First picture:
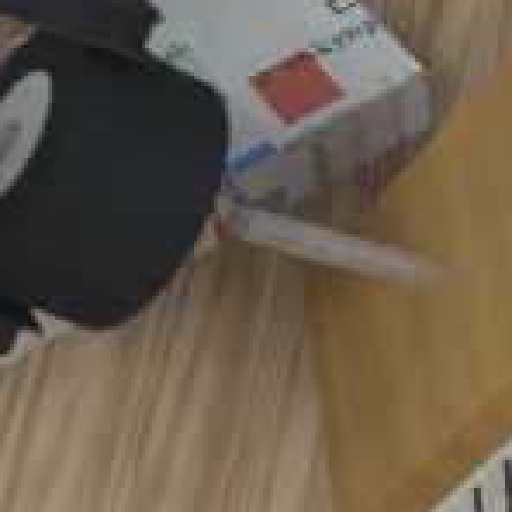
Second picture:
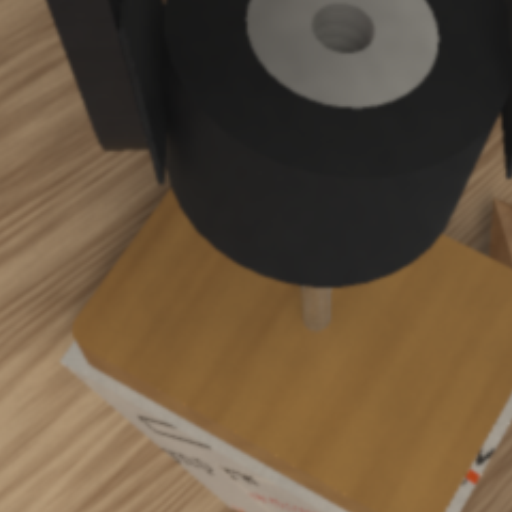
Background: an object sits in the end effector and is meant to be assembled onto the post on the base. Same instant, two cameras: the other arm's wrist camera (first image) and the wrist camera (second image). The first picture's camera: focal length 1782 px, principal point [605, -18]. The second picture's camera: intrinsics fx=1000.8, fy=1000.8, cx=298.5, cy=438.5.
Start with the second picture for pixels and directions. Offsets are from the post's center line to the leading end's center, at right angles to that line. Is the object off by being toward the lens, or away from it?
Toward the lens, 3.1 mm.

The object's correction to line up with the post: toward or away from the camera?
Away

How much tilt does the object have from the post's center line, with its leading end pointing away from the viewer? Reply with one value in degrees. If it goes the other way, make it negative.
-2

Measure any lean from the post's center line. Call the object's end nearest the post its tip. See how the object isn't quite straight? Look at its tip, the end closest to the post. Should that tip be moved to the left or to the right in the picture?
Right
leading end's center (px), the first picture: [152, 205]
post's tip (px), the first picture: [241, 222]
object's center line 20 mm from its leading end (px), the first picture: [14, 144]
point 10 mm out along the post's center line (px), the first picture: [175, 204]
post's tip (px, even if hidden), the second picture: [316, 204]
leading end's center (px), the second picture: [314, 160]
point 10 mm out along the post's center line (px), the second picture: [315, 159]
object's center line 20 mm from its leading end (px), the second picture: [341, 35]
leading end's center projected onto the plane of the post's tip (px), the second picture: [314, 224]
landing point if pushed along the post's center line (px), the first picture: [248, 231]
